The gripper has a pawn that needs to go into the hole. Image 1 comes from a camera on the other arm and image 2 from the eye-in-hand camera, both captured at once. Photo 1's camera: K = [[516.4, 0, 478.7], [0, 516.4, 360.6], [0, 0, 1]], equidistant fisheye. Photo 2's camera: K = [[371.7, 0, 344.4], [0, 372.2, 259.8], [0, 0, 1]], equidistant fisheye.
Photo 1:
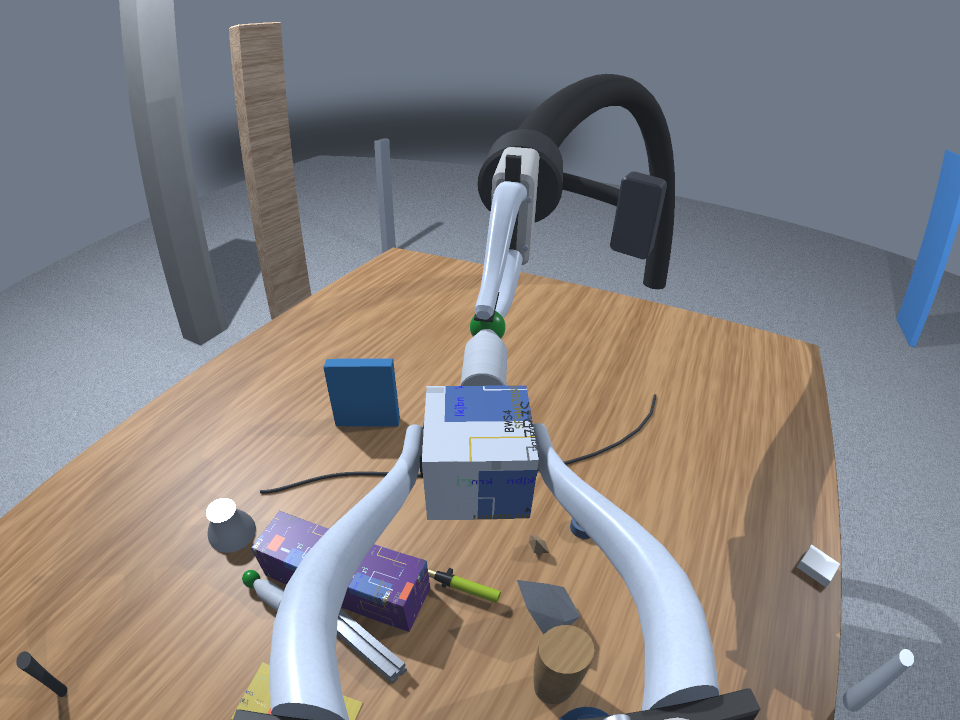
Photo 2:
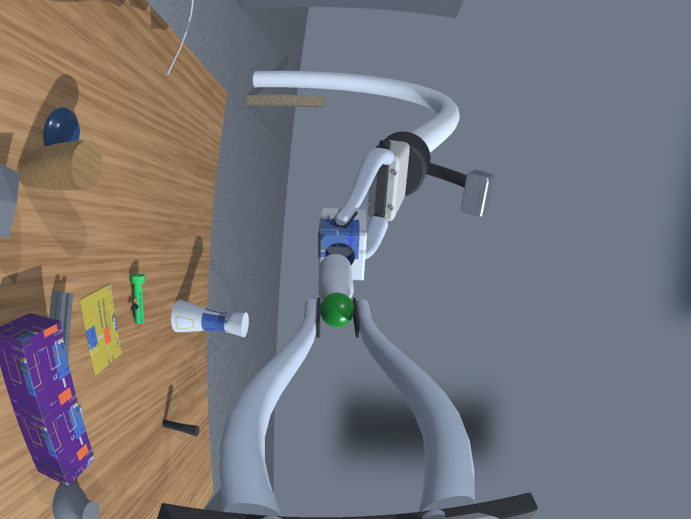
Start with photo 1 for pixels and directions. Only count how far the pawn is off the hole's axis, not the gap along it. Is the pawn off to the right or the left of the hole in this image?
The right

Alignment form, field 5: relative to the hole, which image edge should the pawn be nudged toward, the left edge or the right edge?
Left edge

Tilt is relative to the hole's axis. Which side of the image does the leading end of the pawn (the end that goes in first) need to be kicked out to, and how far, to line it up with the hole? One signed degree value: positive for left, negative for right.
-5°

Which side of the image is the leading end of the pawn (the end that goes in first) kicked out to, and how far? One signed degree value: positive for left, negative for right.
5°

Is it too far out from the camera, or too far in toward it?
Too far out from the camera, 2.2 mm.

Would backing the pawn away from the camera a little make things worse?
Yes

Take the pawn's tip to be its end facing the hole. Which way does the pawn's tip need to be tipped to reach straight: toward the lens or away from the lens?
Toward the lens, by 3°.

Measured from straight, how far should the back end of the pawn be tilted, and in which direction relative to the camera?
3°, away from the camera
